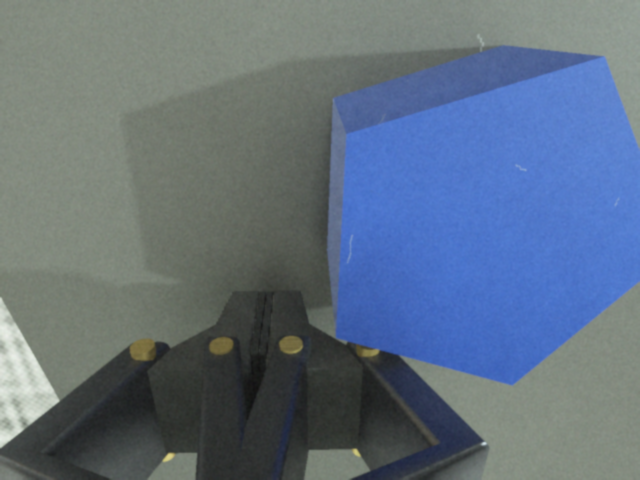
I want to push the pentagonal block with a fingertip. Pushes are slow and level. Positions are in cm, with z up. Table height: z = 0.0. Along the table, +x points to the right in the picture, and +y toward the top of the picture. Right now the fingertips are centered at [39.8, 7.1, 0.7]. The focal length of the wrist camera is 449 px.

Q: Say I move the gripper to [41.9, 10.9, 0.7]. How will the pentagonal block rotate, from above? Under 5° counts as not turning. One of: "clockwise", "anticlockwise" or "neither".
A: clockwise

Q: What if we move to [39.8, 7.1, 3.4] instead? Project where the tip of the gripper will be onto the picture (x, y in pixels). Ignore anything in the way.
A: [259, 410]

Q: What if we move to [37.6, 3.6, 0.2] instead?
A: [202, 416]

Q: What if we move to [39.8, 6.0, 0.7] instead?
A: [270, 363]
